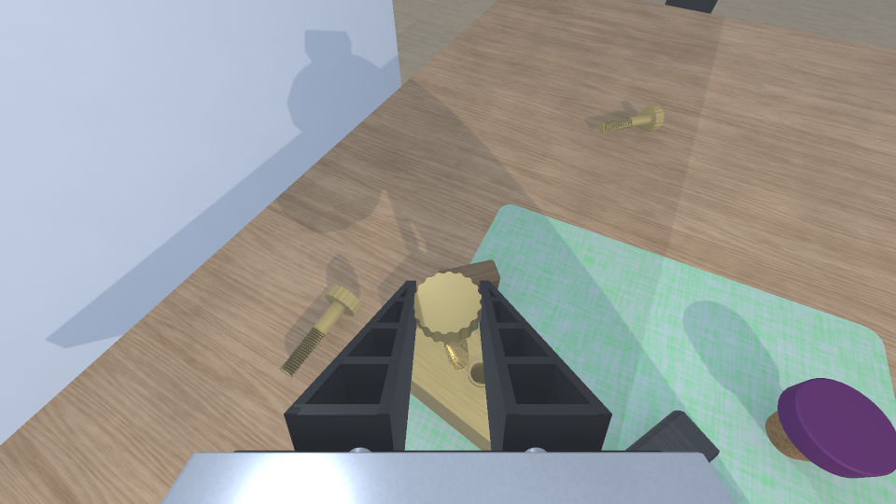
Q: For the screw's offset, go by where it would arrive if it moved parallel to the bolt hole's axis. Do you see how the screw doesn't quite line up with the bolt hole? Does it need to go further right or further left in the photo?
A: It needs to go further right.
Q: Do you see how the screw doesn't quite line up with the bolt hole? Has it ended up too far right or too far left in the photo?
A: It's ended up too far left.
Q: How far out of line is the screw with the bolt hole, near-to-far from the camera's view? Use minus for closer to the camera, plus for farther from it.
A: -3.1 mm
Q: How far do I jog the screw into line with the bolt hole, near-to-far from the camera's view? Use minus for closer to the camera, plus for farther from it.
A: +3.1 mm
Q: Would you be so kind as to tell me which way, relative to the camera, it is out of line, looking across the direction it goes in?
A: Toward the camera
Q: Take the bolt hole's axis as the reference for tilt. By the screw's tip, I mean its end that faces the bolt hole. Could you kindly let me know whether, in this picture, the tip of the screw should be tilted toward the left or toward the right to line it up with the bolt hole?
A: The tip should be tilted toward the left.
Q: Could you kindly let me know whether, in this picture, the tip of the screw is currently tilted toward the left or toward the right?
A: The tip is tilted toward the right.
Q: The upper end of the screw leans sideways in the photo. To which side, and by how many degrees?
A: Left, 5°
